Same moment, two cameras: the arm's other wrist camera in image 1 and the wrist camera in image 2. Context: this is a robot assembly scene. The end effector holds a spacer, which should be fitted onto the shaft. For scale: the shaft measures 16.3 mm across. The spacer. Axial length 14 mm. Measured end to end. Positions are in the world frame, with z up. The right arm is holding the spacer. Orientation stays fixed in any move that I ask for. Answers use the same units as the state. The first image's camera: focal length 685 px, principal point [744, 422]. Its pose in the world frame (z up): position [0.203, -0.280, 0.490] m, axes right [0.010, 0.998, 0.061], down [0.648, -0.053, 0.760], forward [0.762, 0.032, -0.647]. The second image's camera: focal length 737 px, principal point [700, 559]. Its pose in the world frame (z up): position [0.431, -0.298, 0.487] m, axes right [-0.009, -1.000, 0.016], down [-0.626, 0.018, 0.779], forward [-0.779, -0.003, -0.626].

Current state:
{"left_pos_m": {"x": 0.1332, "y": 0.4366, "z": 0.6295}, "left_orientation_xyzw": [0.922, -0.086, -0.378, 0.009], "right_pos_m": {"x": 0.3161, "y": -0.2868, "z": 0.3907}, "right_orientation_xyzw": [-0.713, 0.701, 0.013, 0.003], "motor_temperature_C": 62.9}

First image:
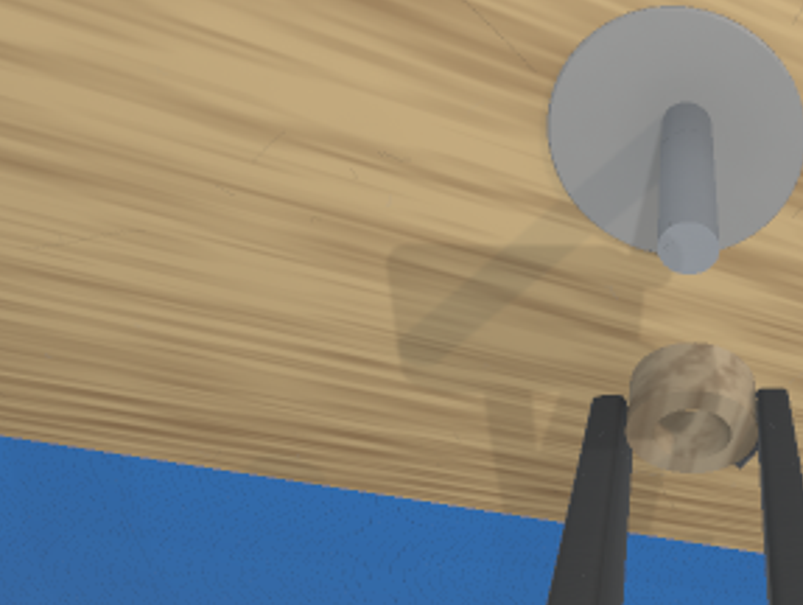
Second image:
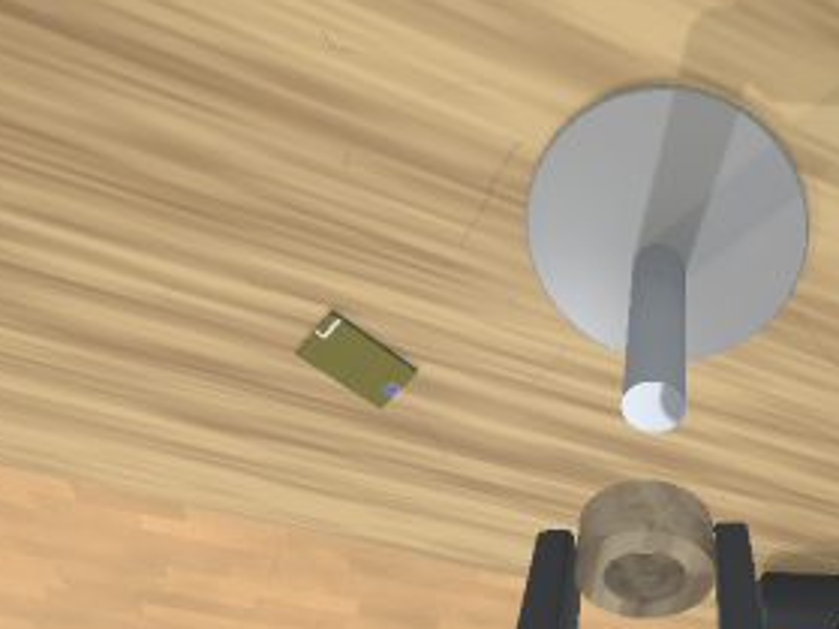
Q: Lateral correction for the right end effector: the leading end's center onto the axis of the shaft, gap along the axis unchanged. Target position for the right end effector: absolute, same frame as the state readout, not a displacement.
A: {"x": 0.3110, "y": -0.2870, "z": 0.3907}
